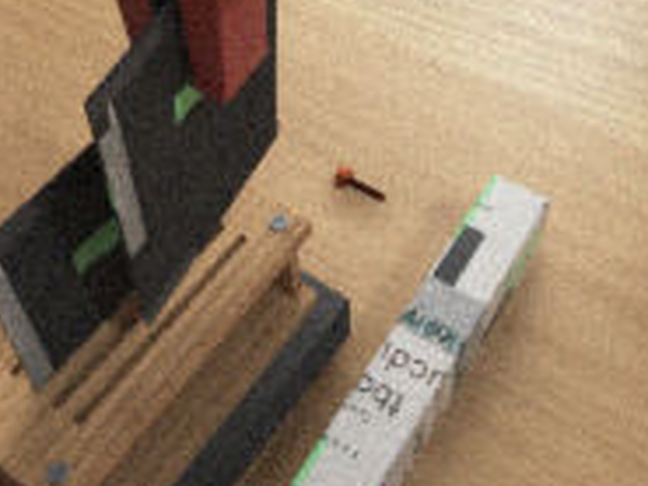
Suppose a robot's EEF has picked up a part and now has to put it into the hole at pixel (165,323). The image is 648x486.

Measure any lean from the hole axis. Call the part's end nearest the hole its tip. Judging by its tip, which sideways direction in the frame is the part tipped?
Left
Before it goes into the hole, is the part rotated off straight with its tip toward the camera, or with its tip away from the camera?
It's rotated with its tip away from the camera.
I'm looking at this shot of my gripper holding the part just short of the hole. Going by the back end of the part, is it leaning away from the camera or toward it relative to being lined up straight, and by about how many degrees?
Toward the camera, 7.7°
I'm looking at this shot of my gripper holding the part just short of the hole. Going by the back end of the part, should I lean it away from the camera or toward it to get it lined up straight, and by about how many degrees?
Away from the camera, 7.7°
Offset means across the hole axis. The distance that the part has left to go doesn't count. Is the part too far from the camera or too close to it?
Too far from the camera, by 13.1 mm.
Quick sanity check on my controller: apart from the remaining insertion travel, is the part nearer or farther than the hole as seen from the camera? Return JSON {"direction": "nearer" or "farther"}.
{"direction": "farther"}
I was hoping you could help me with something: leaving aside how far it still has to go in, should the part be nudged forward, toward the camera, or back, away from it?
forward
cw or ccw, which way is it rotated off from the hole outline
ccw
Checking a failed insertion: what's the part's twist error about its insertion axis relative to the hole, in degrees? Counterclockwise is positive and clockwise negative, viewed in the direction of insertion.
7.7°
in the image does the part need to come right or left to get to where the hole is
left
